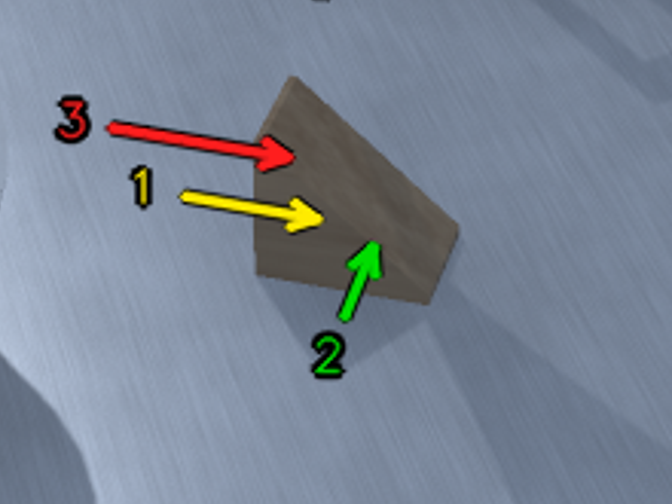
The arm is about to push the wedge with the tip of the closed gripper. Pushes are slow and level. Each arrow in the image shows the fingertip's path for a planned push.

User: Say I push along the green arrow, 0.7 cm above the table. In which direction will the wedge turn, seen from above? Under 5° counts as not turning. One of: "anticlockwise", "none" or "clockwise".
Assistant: anticlockwise
